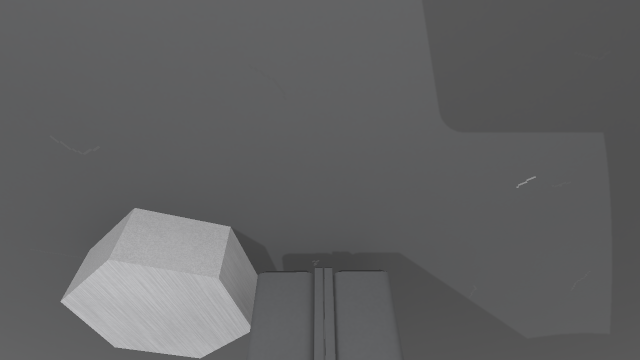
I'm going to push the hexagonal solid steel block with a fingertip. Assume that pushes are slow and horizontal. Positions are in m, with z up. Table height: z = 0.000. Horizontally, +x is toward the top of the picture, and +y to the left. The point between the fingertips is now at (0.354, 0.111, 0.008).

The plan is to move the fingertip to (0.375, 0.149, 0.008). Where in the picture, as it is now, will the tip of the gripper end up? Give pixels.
(152, 236)

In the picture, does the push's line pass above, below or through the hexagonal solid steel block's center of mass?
Above it

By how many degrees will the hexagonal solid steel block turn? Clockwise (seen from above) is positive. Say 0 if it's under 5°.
-40

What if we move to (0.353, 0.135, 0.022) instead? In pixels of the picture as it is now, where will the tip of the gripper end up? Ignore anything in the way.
(220, 349)
